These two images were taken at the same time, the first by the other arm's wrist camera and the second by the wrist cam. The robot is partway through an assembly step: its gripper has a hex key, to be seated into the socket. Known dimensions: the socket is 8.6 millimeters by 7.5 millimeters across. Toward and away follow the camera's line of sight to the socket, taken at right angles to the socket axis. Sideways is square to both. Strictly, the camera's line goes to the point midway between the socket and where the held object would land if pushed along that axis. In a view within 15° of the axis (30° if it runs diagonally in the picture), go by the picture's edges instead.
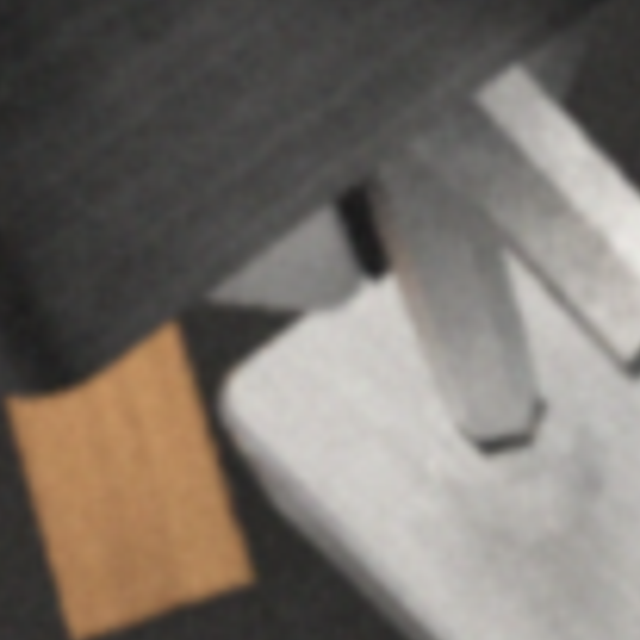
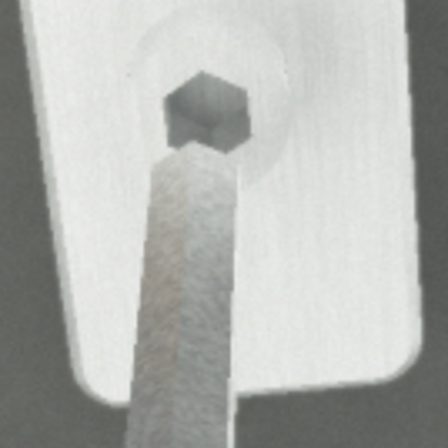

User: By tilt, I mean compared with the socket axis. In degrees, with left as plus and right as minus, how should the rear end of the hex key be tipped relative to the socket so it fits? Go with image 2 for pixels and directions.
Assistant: -2°

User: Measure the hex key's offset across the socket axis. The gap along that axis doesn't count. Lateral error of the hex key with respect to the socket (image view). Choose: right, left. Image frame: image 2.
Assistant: Left

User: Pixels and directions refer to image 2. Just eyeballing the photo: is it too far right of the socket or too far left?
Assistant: It's too far left.

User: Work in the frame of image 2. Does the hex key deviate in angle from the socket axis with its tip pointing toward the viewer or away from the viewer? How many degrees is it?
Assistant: toward, 15°

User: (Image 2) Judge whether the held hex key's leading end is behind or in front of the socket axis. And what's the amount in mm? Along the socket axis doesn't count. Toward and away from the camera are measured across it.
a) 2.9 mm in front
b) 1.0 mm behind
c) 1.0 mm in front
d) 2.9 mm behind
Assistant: d

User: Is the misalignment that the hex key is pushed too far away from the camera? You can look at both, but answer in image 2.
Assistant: Yes
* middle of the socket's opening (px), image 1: (501, 416)
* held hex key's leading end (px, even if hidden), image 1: (492, 397)
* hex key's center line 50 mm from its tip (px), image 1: (422, 181)
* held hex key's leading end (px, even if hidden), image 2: (197, 179)
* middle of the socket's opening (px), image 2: (206, 118)
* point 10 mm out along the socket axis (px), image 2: (206, 155)
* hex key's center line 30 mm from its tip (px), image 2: (182, 416)
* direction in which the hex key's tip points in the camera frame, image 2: [0.05, -0.68, 0.73]
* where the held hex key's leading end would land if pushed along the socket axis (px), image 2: (198, 150)
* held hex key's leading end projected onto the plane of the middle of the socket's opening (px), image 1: (512, 443)

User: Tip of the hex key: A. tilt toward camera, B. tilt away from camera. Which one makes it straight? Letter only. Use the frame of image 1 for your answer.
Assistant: A

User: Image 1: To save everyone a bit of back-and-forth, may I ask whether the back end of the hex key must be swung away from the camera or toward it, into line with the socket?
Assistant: Away

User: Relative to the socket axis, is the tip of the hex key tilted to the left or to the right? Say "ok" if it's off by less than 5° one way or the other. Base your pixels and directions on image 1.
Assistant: ok

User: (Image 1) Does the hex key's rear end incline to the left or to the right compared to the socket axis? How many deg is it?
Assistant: right, 2°
